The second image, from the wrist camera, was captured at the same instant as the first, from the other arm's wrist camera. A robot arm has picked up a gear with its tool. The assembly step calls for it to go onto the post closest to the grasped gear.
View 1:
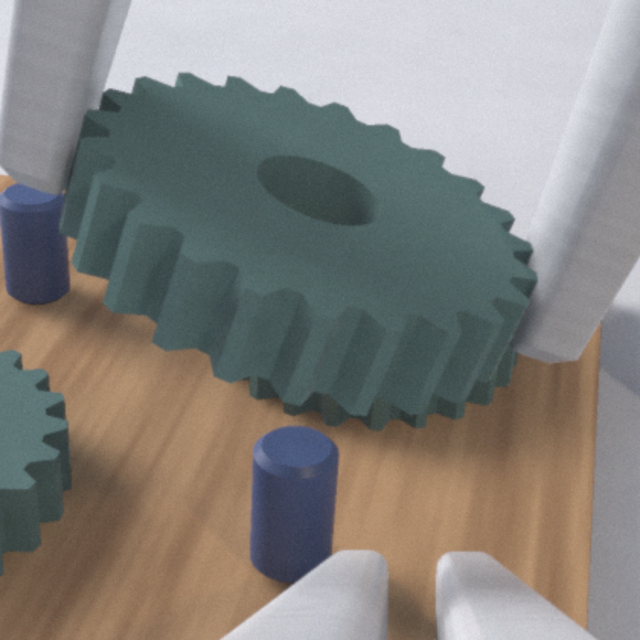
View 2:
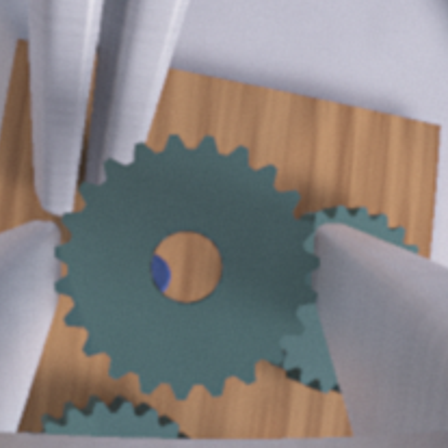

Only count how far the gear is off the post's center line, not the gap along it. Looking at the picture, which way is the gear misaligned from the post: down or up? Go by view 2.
Up
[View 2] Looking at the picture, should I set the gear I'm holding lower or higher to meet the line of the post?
lower
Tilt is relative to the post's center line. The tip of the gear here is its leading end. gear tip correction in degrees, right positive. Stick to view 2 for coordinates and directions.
-16
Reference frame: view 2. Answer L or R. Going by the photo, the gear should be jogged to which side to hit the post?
L
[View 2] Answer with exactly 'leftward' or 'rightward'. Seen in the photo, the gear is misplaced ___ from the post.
rightward
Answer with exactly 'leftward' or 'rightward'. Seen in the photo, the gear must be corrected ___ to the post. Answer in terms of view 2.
leftward
